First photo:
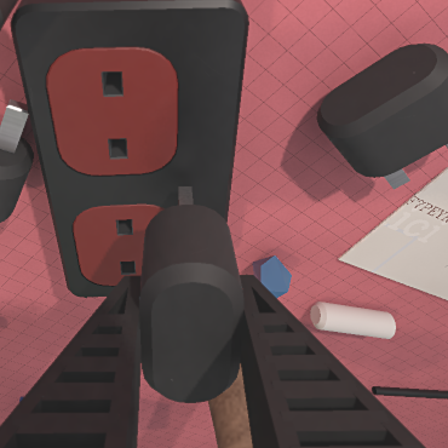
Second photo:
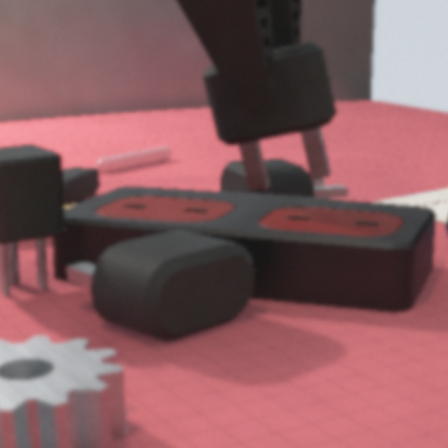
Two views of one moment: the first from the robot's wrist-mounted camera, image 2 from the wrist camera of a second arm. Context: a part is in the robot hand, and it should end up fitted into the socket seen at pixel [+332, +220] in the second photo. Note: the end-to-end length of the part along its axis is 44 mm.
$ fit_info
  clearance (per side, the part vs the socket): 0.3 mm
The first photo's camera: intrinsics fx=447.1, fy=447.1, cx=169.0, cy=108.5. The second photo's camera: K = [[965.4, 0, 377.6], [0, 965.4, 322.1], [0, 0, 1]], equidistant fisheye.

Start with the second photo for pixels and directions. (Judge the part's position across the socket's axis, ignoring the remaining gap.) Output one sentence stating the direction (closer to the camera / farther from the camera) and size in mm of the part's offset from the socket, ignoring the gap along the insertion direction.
The part is 23.4 mm farther from the camera.

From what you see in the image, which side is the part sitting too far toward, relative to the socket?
The left

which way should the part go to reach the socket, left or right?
right

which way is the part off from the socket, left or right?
left

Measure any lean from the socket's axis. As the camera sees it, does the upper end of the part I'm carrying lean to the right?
No

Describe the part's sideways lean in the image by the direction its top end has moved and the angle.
Left, 14°
